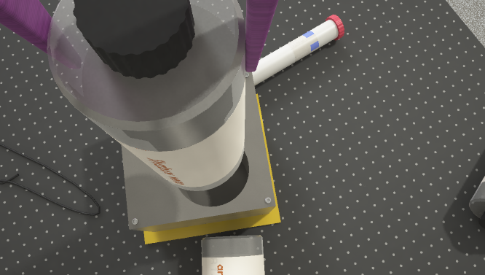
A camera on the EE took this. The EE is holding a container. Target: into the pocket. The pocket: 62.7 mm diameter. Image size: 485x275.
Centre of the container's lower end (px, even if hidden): (198, 145)
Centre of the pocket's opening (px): (211, 169)
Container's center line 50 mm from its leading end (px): (184, 117)
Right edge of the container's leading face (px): (241, 145)
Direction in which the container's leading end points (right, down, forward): [0.01, 0.19, 0.98]
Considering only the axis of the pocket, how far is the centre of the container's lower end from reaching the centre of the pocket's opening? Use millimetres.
Unclear when looking along the axis: roughly 56 to 85 mm. A look from the side would settle it.
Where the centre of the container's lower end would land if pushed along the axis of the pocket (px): (209, 168)
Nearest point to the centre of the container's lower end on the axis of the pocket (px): (201, 146)
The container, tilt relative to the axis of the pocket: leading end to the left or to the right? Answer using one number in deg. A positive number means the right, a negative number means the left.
0
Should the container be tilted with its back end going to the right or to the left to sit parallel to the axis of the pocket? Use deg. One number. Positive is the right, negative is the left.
0
